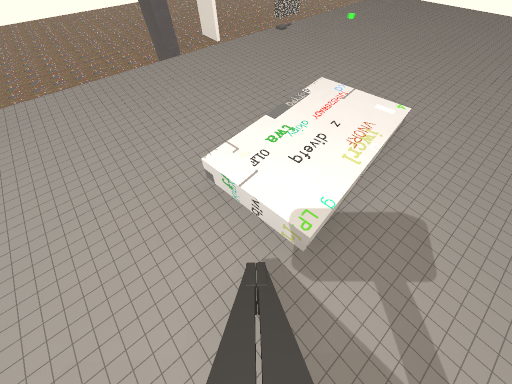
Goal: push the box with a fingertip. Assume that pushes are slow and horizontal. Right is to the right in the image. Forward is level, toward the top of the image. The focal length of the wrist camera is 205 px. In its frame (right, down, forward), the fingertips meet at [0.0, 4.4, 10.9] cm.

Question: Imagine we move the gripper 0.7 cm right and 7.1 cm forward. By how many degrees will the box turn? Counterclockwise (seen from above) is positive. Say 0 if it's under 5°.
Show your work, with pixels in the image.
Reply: The push goes from [256, 275] to [266, 175].
In the image, it goes mostly up.
The center of mass is at [314, 140]. Projected to the push's height, it's at [316, 136].
The push's line passes left of the center of mass.
Pushing up, left of the center of mass, turns it clockwise.
Answer: -8

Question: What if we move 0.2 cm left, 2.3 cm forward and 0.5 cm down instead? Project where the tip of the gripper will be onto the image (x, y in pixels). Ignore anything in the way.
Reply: [253, 238]
